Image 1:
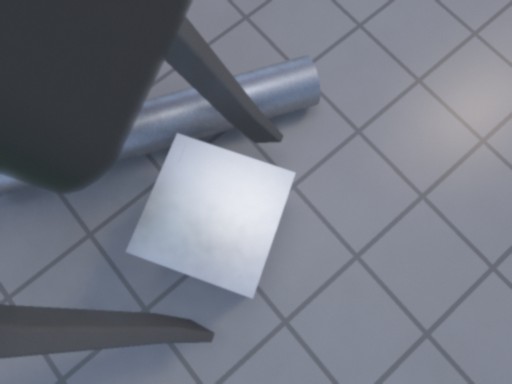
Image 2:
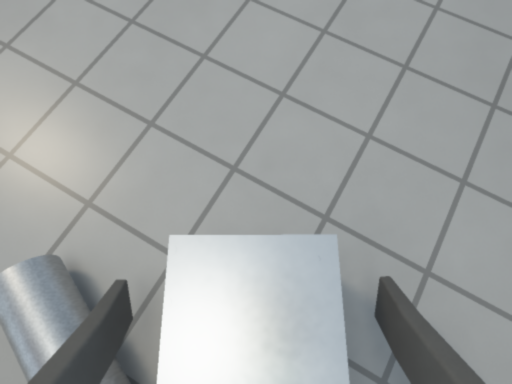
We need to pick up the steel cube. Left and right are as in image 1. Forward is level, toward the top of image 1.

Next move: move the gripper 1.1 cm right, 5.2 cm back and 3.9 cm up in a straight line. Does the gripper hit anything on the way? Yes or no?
Yes
